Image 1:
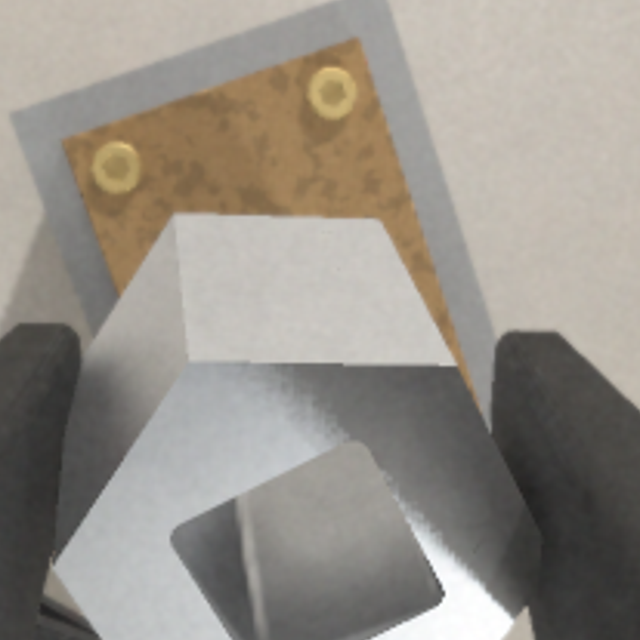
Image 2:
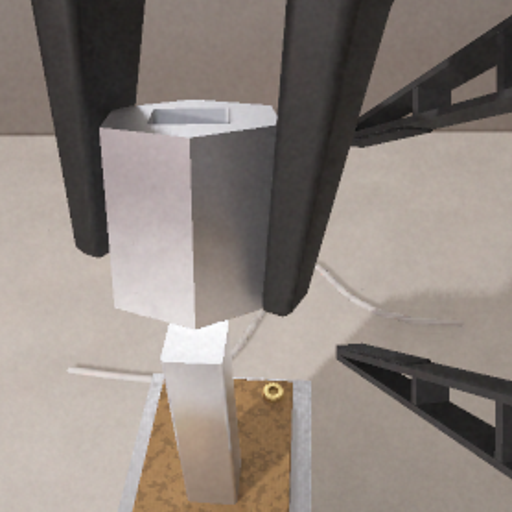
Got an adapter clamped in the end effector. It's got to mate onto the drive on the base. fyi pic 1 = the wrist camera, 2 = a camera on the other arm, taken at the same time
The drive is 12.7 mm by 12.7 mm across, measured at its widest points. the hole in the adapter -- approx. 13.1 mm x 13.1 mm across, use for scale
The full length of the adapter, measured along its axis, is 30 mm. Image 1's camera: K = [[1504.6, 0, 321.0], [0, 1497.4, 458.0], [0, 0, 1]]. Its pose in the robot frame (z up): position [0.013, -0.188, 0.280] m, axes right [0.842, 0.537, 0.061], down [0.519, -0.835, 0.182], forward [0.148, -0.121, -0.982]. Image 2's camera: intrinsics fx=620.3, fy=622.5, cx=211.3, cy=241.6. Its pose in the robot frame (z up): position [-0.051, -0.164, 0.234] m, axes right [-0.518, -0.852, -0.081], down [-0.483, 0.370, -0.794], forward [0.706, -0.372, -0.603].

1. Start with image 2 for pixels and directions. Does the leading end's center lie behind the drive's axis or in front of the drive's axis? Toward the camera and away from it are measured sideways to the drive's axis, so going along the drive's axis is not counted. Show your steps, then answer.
Leading end at x=196, y=286, drive at x=195, y=339
Gap along the axis ≈ 21.7 mm
Pushed straight on, it lands at x=206, y=369
Its miss has a component of 30.7 px toward the viewer
Scale that way ≈ 3.68 px/mm
Offset = 30.7 / 3.68 = 8.3 mm
Final answer: in front
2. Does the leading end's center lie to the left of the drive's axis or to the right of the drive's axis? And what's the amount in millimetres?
right, 1.5 mm
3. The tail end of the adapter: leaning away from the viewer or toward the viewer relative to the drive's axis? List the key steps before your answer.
If it were straight, the adapter would be seen about 49° from end-on
It's seen about 64° from end-on
Its tail end leans 64 - 49 = 15° away from the viewer, so its leading end points toward the viewer
Final answer: away
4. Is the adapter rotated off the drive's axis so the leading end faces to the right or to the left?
left
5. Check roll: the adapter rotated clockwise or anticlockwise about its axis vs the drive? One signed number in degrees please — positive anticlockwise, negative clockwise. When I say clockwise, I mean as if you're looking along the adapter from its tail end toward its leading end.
9
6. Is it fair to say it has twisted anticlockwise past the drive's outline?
Yes
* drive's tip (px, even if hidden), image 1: x=324, y=415
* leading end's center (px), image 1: x=268, y=379
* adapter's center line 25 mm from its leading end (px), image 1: x=301, y=529
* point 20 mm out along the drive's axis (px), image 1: x=340, y=452
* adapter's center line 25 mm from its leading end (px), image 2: x=192, y=146
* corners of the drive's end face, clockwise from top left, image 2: x=170, y=317, x=228, y=319, x=222, y=364, x=159, y=361
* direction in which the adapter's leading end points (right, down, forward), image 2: [0.02, 0.93, 0.38]
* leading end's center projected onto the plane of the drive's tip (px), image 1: x=262, y=349
